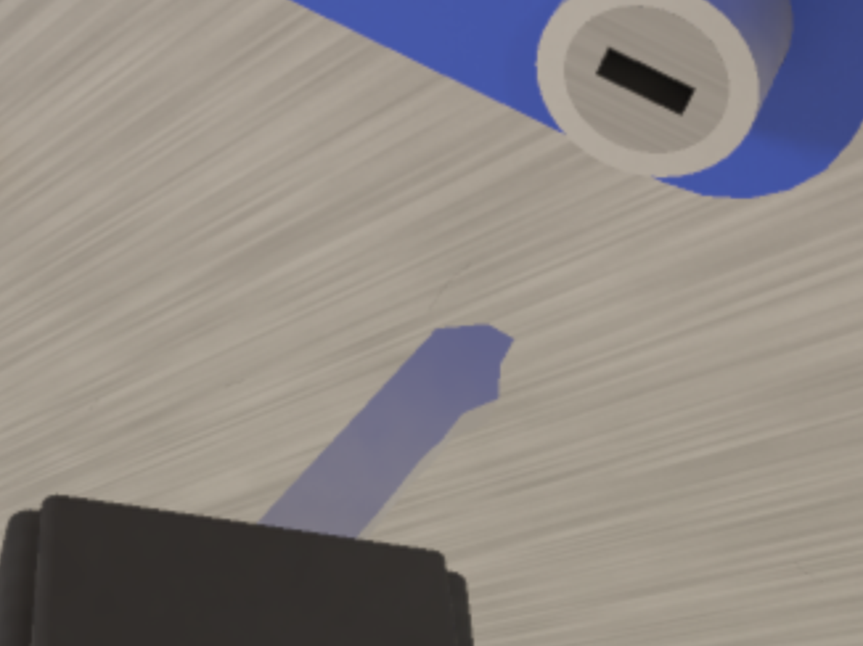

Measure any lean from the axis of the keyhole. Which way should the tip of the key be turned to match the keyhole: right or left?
Left
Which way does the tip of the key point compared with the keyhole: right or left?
Right
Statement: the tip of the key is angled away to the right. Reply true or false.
true
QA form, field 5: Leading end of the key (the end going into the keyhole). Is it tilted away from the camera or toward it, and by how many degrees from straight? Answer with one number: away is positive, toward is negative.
4.2°
